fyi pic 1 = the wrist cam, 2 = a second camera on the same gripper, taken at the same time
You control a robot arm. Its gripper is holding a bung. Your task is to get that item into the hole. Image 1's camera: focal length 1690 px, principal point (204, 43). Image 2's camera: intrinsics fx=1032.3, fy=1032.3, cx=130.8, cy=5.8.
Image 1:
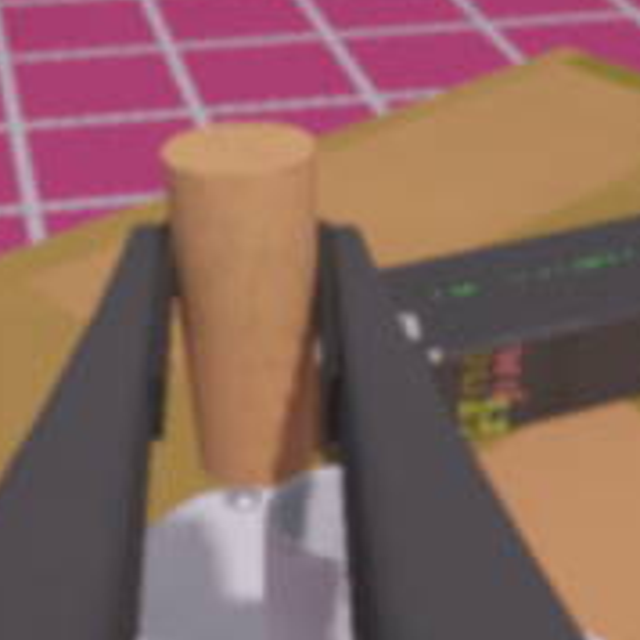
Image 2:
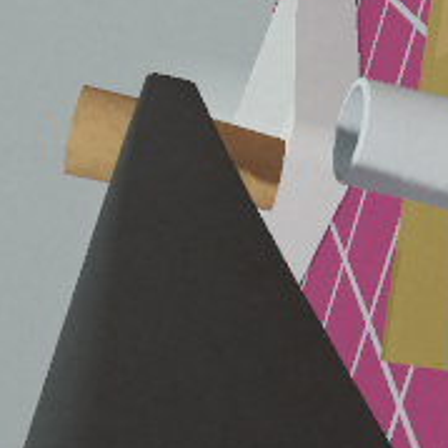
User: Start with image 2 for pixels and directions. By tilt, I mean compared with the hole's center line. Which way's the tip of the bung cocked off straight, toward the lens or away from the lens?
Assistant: Toward
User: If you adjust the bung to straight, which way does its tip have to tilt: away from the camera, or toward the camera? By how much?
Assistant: Away from the camera, 6 degrees
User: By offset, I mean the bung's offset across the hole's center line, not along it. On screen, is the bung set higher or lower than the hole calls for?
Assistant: lower
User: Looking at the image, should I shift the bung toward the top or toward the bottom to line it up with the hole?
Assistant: Shift it toward the top of the image.
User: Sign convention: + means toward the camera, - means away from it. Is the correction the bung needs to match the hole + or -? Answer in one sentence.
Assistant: The correction is +.
